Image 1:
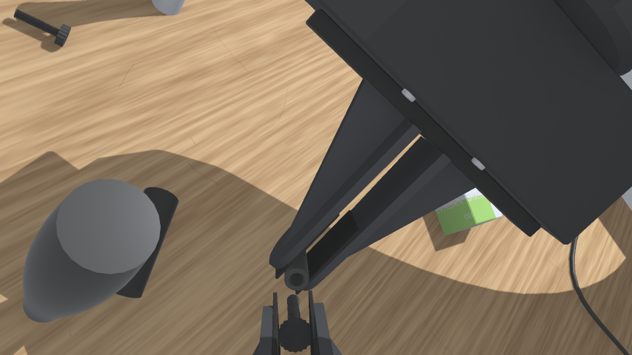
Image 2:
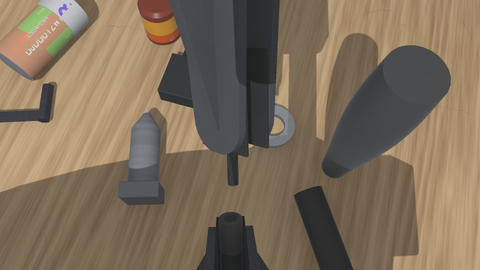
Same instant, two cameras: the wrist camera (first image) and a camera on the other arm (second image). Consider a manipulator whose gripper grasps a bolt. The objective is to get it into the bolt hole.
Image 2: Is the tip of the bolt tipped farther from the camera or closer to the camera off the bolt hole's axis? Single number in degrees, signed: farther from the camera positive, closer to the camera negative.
0

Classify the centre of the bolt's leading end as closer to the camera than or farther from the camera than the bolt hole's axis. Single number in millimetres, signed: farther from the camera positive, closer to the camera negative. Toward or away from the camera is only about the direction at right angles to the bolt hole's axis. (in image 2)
1.0

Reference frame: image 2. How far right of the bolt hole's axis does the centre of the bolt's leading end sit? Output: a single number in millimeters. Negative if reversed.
1.3

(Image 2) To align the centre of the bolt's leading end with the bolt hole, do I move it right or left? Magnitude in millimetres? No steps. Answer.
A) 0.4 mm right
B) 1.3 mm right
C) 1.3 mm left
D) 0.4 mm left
C

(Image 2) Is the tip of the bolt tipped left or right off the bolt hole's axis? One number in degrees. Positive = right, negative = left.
0
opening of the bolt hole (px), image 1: (296, 280)
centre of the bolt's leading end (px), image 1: (293, 299)
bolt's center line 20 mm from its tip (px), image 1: (295, 336)
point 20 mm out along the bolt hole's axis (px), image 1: (298, 311)
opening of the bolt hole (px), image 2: (230, 217)
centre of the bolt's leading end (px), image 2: (233, 184)
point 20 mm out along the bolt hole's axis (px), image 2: (229, 167)
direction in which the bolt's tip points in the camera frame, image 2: [0.02, 0.94, 0.33]
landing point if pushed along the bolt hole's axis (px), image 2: (233, 215)
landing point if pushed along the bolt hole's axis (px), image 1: (292, 279)

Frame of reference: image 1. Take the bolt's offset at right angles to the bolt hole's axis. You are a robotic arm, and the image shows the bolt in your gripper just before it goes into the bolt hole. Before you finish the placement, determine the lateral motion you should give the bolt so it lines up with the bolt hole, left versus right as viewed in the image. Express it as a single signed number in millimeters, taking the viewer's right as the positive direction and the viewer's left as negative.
+1.6 mm

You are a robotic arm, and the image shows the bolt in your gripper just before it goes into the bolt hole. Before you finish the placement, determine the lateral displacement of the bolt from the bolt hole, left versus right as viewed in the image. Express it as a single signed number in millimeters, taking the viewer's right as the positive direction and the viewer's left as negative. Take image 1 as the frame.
-1.6 mm
